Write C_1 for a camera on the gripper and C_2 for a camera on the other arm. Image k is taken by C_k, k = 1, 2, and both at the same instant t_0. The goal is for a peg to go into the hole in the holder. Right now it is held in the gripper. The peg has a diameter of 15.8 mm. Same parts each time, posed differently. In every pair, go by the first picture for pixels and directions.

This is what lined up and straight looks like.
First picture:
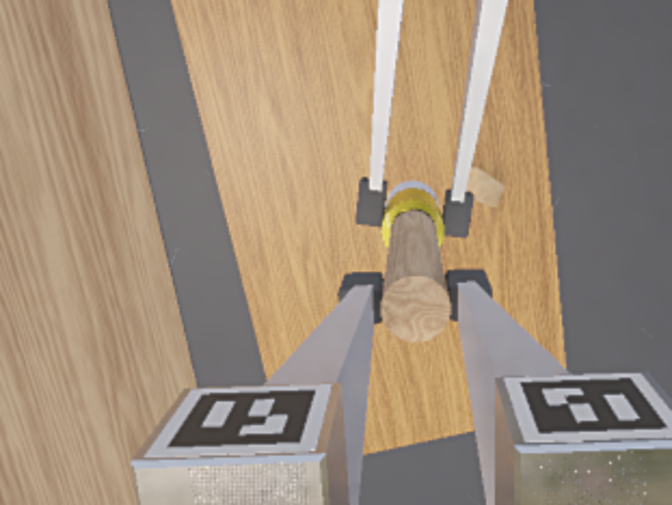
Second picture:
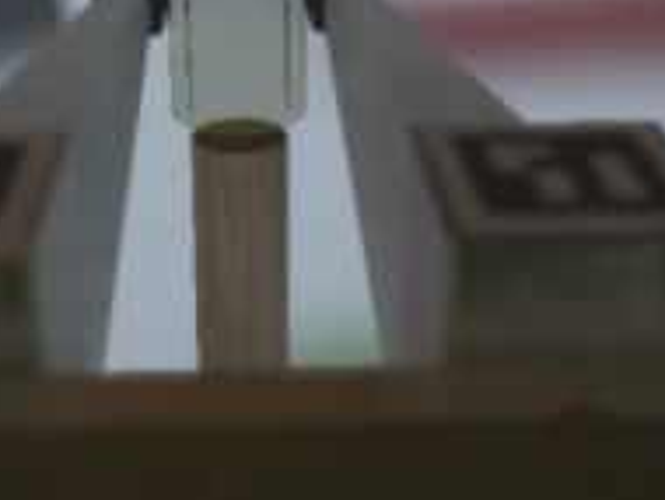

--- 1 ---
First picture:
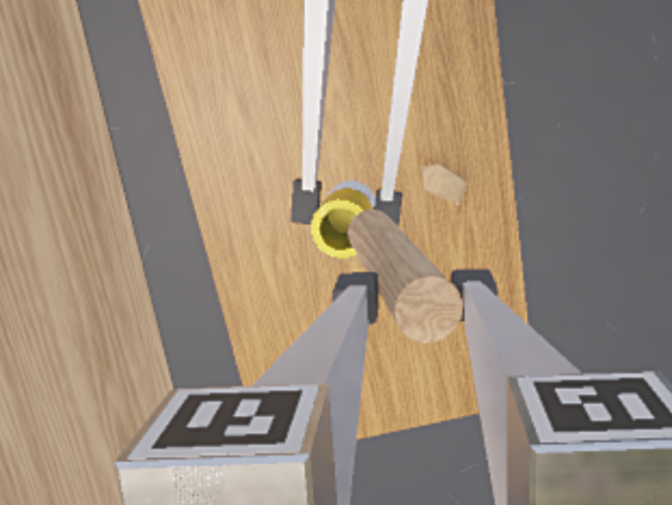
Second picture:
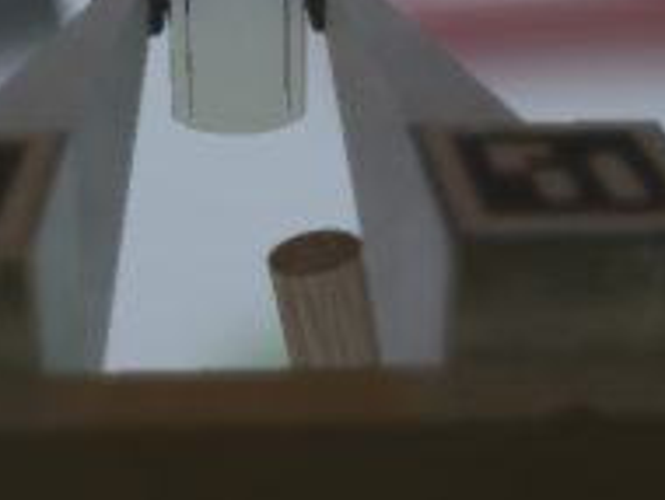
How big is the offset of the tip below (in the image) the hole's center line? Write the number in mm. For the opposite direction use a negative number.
-3.4
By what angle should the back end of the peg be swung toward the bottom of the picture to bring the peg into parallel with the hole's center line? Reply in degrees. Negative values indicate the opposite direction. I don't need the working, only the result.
0
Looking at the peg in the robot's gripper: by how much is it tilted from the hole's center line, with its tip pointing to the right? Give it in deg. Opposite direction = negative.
-11
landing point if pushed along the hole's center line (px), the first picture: [374, 219]
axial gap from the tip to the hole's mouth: 23.0 mm

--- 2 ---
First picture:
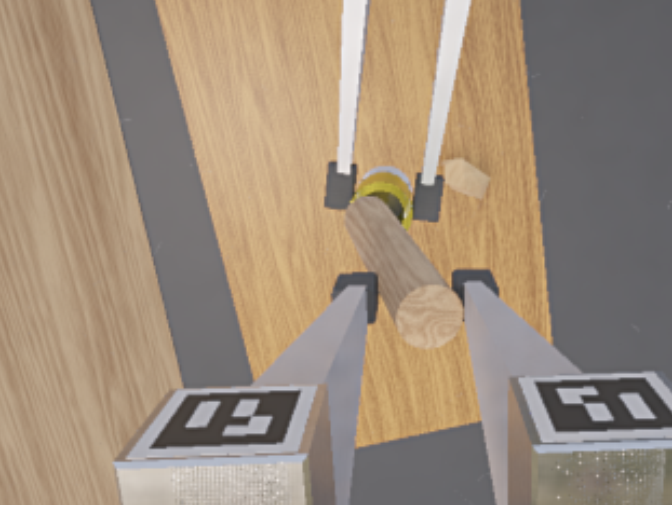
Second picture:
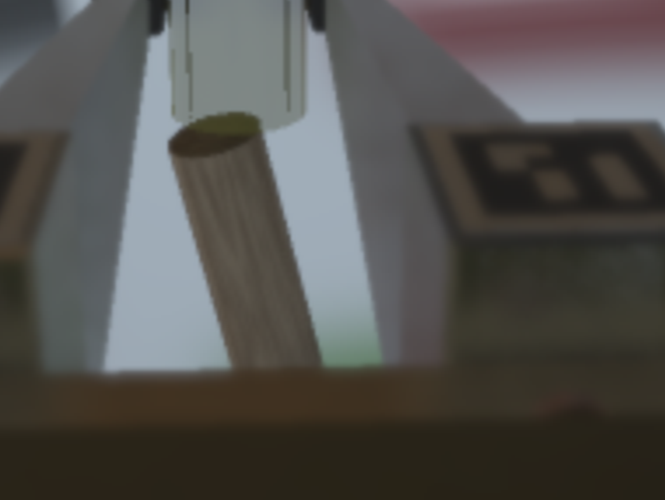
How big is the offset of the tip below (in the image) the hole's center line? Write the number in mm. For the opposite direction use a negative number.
0.8
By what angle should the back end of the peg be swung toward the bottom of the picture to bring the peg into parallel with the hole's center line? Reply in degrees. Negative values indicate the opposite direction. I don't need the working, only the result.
-5
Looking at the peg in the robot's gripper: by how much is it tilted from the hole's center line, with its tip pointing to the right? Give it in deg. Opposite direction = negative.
-12
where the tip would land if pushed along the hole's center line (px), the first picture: [368, 216]
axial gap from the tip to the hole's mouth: 4.7 mm

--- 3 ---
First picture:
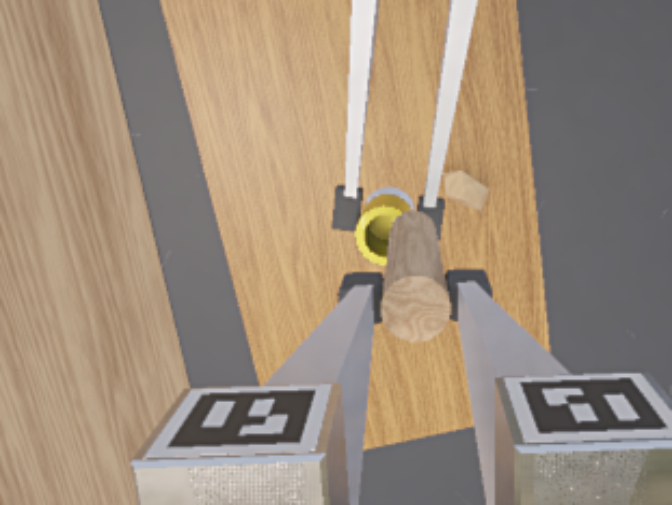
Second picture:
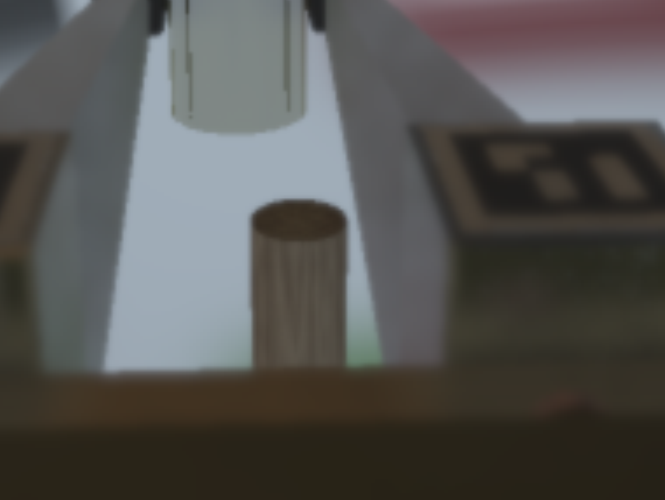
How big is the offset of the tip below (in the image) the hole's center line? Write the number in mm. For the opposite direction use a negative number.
-4.2
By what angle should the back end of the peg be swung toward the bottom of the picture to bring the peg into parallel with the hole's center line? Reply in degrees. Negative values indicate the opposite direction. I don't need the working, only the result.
0
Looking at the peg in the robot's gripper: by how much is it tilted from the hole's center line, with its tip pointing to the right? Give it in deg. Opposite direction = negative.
0
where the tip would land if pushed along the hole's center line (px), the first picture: [412, 224]
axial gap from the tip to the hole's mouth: 16.9 mm
